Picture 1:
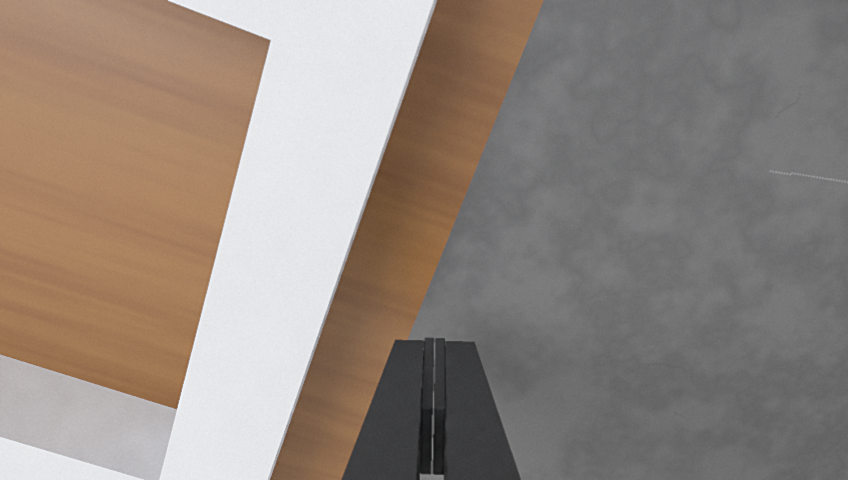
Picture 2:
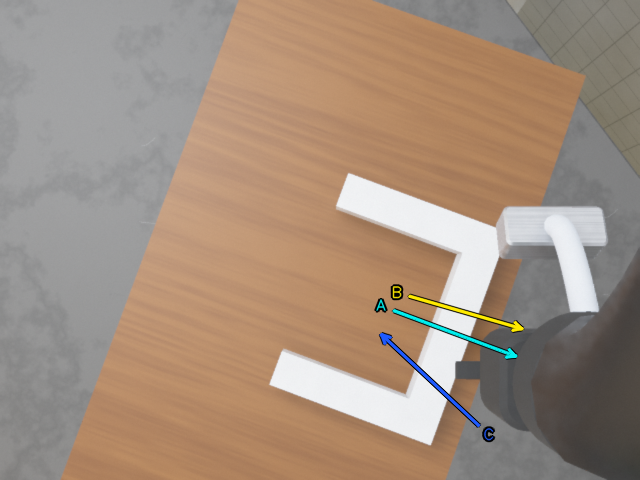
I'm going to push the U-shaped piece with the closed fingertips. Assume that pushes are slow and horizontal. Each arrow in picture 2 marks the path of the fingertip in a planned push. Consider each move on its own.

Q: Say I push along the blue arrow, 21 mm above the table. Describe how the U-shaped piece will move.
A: It slides, and turns clockwise by about 25° (seen from above).

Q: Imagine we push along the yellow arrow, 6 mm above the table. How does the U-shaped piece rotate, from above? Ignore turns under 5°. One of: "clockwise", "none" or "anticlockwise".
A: clockwise
